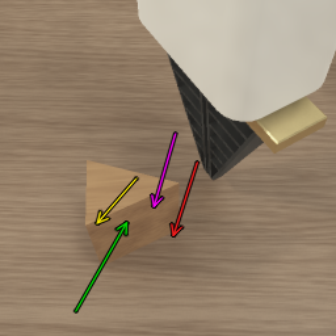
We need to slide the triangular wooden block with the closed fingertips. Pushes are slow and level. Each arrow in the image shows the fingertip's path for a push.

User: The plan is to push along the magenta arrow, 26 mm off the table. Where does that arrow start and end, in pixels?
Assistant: From (175, 133) to (154, 206)

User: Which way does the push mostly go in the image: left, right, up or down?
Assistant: down

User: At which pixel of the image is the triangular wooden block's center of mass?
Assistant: (123, 213)

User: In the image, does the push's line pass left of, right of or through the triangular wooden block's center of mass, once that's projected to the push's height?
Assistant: Right of it

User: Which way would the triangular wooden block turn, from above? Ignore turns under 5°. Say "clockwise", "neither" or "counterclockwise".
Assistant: clockwise
